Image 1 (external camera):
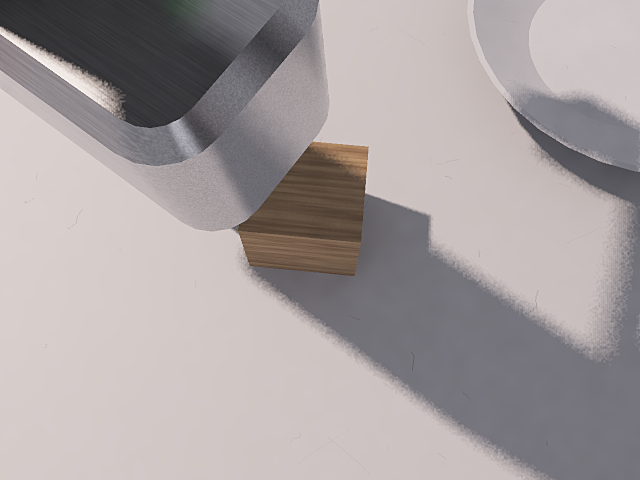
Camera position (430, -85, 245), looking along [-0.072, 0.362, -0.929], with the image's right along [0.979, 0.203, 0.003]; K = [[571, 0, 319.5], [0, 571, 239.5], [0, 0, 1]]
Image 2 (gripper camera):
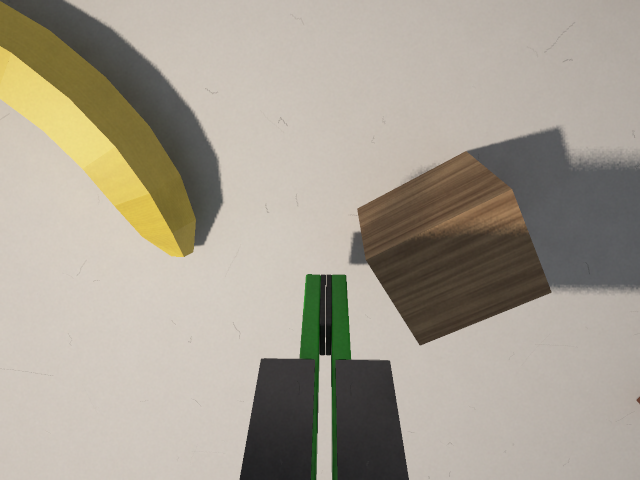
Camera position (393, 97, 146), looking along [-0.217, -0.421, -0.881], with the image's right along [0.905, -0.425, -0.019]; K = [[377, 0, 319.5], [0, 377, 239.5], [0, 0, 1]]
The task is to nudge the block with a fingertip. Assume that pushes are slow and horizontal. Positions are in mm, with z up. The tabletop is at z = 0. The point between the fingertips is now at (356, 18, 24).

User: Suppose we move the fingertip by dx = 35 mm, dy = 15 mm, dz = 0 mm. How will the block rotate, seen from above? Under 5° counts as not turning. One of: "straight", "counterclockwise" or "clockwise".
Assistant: clockwise

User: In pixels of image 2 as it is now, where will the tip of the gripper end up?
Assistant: (397, 224)

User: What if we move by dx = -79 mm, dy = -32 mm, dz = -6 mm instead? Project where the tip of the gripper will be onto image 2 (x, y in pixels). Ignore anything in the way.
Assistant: (206, 386)

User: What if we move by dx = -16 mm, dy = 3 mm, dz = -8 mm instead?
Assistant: (287, 286)
